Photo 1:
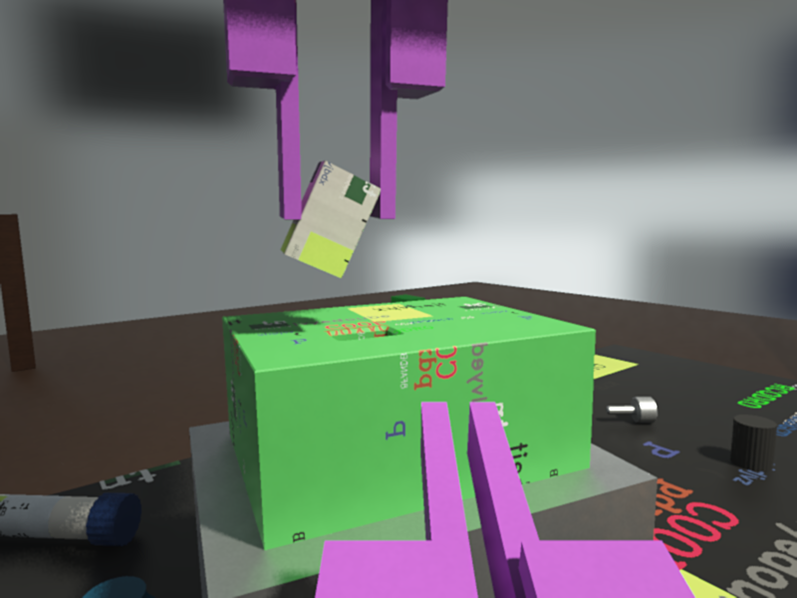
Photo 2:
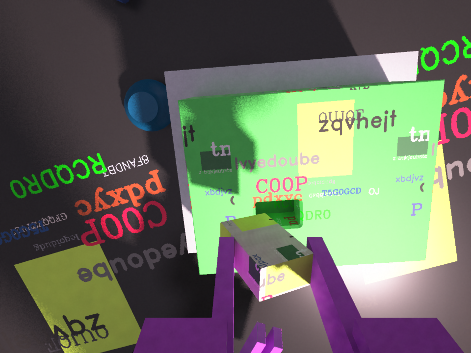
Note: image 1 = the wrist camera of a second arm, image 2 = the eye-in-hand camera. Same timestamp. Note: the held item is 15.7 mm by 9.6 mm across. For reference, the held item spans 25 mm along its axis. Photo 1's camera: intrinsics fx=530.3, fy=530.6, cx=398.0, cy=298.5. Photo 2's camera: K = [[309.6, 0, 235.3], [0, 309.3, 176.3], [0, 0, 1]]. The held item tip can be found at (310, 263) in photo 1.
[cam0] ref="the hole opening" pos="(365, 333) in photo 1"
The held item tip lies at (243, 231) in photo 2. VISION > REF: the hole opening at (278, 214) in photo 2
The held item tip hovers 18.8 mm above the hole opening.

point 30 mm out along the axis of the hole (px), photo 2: (291, 256)
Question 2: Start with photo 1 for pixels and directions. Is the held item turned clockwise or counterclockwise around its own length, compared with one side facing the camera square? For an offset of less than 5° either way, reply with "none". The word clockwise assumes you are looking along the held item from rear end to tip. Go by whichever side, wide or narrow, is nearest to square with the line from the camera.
counterclockwise
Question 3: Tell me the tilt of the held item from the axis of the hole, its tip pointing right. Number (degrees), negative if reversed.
-26
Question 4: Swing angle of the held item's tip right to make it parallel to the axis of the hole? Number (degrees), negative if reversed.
26
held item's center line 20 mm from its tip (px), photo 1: (342, 191)
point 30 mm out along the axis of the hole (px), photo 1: (362, 218)
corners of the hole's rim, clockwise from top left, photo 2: (255, 203), (299, 200), (300, 225), (256, 228)
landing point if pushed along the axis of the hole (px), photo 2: (242, 208)
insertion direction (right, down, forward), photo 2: [0.01, -0.28, 0.96]
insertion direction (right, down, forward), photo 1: [0.01, 0.99, 0.15]
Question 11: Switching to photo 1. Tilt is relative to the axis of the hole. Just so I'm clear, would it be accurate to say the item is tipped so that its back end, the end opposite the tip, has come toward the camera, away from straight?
No
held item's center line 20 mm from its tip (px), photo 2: (277, 266)
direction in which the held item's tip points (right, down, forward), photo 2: [-0.42, -0.31, 0.85]
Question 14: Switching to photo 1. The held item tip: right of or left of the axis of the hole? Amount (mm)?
left, 13.5 mm
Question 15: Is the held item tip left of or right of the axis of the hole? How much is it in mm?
left, 13.5 mm
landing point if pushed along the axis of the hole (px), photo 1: (313, 335)
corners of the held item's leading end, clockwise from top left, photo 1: (280, 249), (334, 272), (342, 278), (284, 254)
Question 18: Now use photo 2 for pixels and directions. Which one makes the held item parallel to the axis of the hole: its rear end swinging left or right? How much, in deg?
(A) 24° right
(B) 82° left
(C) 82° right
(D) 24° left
D
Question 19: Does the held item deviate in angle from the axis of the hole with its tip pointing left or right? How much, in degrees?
left, 24°
